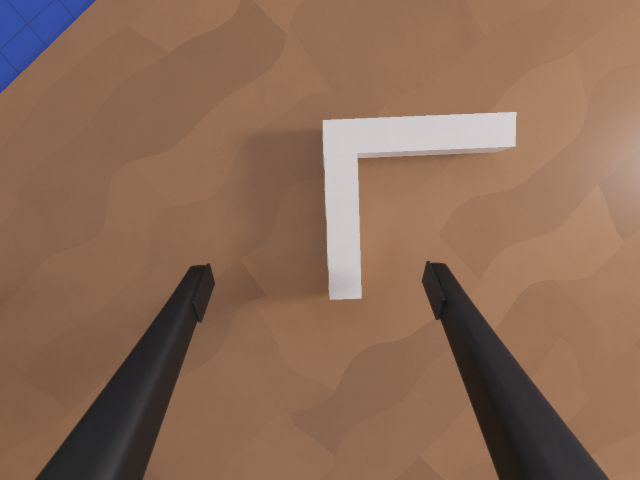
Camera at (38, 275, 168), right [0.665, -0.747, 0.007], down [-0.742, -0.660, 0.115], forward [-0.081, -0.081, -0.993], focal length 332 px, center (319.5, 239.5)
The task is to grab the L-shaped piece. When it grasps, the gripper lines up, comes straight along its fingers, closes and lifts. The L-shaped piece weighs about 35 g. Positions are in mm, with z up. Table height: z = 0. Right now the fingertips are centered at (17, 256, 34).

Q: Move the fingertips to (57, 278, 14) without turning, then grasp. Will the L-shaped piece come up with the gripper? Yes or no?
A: Yes
